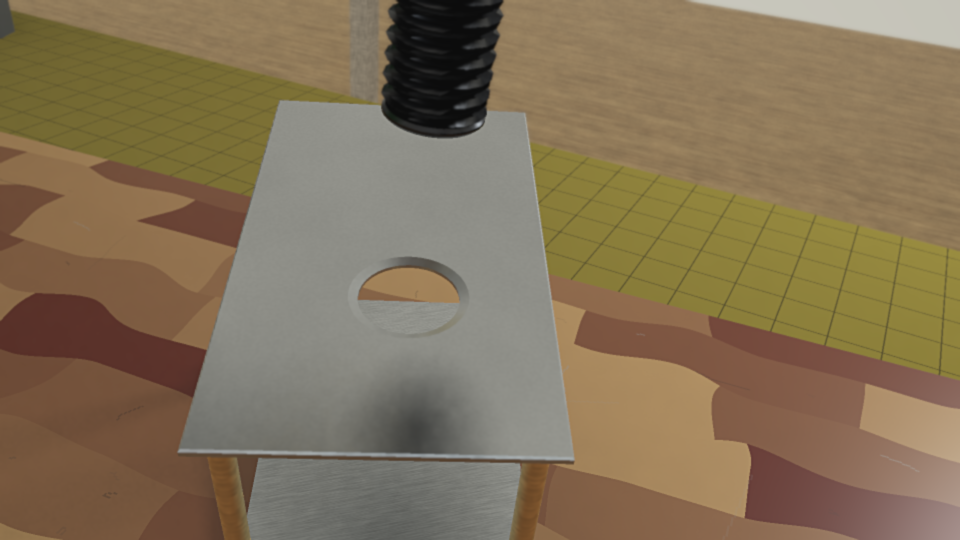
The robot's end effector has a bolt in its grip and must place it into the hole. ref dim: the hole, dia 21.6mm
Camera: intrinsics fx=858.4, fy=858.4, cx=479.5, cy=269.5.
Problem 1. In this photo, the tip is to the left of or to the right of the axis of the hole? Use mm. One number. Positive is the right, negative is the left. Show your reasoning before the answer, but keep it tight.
Tip at [433, 115], hole at [409, 295]
Gap along the axis ≈ 41.1 mm
Pushed straight in, it lands at [425, 283]
Its miss has a component of 15.9 px to the right
Scale that way ≈ 4.71 px/mm
Offset = 15.9 / 4.71 = 3.4 mm
Final answer: 3.4
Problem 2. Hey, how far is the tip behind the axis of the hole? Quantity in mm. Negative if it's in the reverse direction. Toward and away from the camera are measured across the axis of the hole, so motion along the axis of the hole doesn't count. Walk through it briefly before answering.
Tip at [433, 115], hole at [409, 295]
Gap along the axis ≈ 41.1 mm
Pushed straight in, it lands at [425, 283]
Its miss has a component of 12.6 px away from the viewer
Scale that way ≈ 3.13 px/mm
Offset = 12.6 / 3.13 = 4.0 mm
Final answer: 4.0
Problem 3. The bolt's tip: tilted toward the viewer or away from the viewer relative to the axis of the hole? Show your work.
If it were straight, the bolt would be seen about 60° from end-on
It's seen about 65° from end-on
Its back end leans 65 - 60 = 5° away from the viewer, so its tip points toward the viewer
Final answer: Toward
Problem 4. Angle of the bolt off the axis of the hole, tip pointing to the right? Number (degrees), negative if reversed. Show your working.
Tip at [433, 115]
20 mm back along its center line: [446, 8]
If it were straight, that would be at [437, 11]
The difference has a component of 8.5 px to the right
At about 5.9 px/mm, that's 8.5 / 5.9 = 1.4 mm
Its back end leans asin(1.4 / 20) = 4° that way, so its tip points to the left
Final answer: -4
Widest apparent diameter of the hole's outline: 102 px
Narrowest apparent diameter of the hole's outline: 68 px
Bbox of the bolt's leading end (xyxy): [384, 94, 481, 138]
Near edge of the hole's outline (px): [407, 331]
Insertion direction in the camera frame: [-0.08, 0.76, 0.65]
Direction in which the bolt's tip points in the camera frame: [-0.14, 0.81, 0.57]
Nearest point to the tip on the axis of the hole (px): [414, 126]
